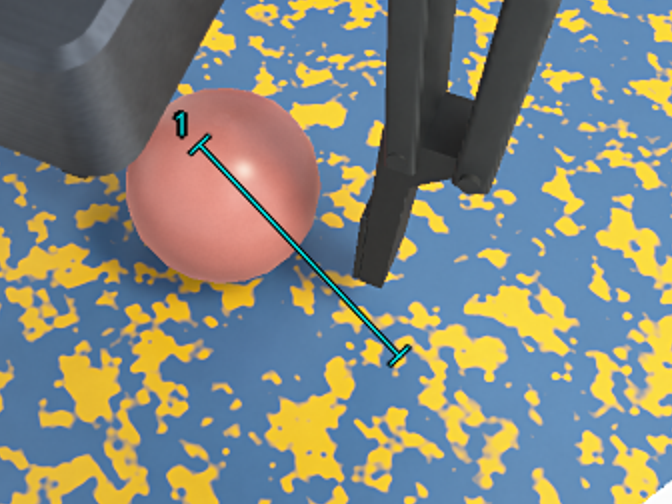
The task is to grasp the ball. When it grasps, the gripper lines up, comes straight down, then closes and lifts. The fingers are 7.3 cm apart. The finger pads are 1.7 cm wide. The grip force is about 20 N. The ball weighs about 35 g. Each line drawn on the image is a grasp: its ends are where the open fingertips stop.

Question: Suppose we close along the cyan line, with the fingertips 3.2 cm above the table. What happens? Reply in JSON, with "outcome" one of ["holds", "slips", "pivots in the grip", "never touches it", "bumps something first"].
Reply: {"outcome": "bumps something first"}
